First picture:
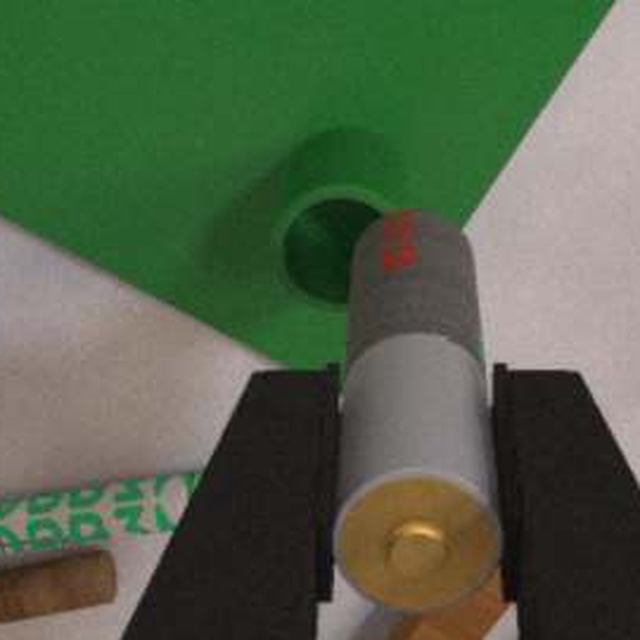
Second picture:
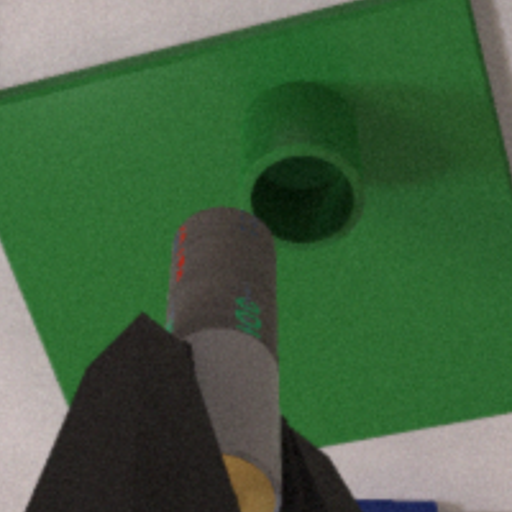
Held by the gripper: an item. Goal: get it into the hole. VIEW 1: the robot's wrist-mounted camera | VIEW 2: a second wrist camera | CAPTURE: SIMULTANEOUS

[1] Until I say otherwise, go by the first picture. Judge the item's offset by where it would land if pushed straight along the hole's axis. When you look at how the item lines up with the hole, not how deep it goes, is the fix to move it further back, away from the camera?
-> Yes

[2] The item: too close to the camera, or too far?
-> Too close

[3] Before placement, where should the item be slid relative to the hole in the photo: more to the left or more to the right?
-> It should be slid more to the left.

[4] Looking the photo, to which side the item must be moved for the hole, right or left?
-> Left
